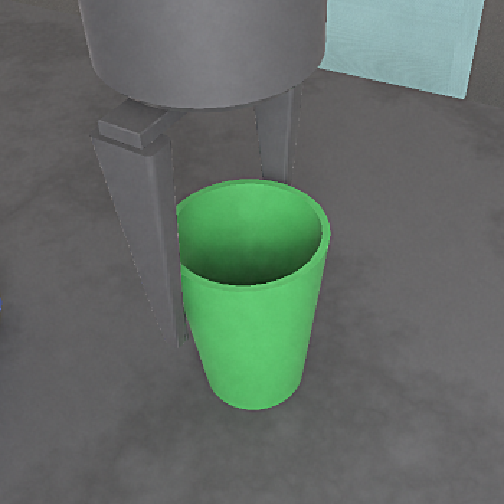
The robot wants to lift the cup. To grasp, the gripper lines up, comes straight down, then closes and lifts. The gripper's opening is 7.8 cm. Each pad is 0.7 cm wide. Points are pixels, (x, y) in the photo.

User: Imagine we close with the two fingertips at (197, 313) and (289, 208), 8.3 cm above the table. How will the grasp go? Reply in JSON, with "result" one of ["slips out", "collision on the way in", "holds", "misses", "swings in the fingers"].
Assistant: {"result": "holds"}
